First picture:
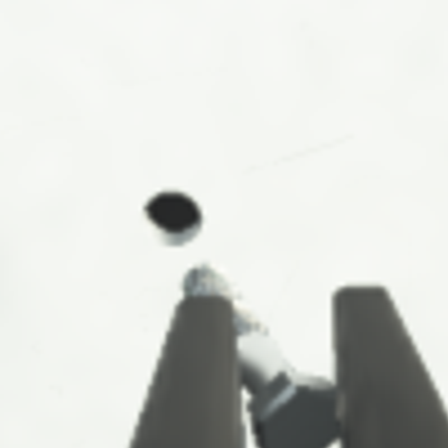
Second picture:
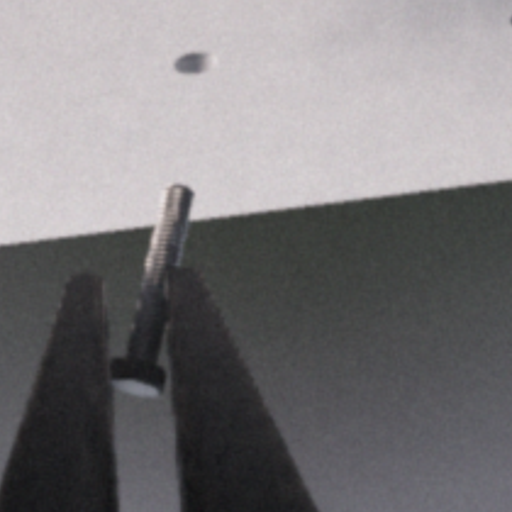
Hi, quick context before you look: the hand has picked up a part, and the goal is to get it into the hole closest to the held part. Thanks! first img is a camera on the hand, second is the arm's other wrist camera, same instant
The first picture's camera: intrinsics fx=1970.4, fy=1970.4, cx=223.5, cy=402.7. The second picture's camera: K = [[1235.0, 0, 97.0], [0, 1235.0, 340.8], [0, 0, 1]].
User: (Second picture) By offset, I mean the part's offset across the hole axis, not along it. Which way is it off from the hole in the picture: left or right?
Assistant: Left

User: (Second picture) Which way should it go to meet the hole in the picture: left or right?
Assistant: Right

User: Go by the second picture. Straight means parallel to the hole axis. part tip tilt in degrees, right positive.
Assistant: 18

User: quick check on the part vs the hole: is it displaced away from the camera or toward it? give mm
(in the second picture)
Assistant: away from the camera, 1.1 mm

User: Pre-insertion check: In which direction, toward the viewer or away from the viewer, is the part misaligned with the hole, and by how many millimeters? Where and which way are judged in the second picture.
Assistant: Away from the viewer, 1.1 mm

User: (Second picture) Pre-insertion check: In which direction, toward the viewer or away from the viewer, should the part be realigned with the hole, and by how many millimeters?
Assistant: Toward the viewer, 1.1 mm
